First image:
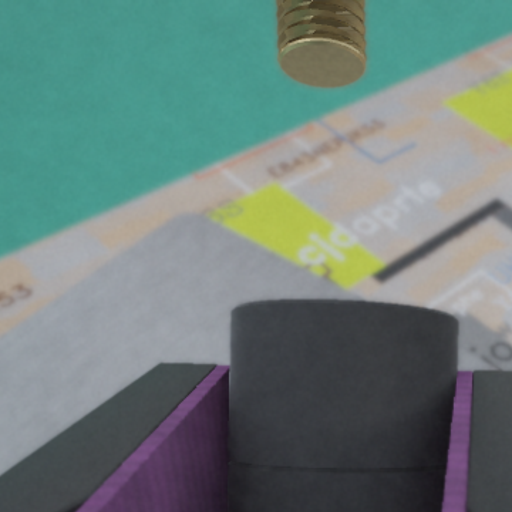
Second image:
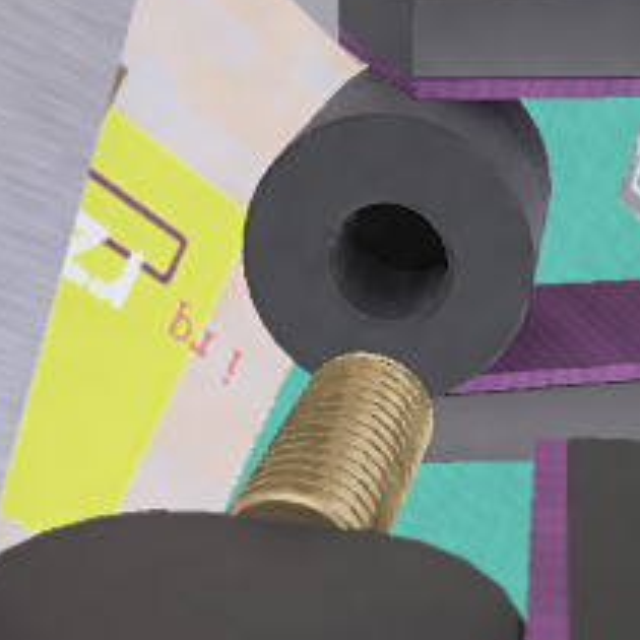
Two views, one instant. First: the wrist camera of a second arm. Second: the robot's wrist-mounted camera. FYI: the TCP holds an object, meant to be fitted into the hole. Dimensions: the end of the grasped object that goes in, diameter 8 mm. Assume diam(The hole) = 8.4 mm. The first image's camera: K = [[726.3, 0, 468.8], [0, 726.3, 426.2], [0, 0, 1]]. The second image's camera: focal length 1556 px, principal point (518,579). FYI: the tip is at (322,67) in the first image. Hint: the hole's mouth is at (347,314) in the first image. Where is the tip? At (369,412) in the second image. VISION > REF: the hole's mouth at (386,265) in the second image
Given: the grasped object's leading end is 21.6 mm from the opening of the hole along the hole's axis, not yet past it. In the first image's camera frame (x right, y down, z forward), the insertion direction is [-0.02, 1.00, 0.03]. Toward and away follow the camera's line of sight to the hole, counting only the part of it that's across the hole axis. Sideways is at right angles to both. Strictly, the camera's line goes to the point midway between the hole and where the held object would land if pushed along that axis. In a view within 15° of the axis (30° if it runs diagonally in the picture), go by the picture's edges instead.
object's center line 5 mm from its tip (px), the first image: (321,12)
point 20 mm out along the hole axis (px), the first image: (352,96)
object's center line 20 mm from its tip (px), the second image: (276,589)
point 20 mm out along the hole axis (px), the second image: (338,363)
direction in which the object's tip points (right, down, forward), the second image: [0.14, -0.51, 0.85]
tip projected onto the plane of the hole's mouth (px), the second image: (415,298)
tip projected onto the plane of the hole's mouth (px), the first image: (318,311)
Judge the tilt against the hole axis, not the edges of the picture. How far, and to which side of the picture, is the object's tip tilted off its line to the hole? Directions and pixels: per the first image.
3° to the right
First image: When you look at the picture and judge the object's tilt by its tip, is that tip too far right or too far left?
The tip is too far right.
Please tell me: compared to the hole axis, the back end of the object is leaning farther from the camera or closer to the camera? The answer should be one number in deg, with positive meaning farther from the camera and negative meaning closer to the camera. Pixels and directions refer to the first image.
5
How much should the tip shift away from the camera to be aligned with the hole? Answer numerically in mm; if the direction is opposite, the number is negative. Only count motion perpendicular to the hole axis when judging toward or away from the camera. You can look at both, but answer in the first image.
1.6
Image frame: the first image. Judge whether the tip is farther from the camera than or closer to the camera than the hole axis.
closer
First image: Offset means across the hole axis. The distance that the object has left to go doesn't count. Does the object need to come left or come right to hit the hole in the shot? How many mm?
Right, 2.6 mm
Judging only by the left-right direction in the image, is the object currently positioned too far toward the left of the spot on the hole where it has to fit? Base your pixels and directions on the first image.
Yes
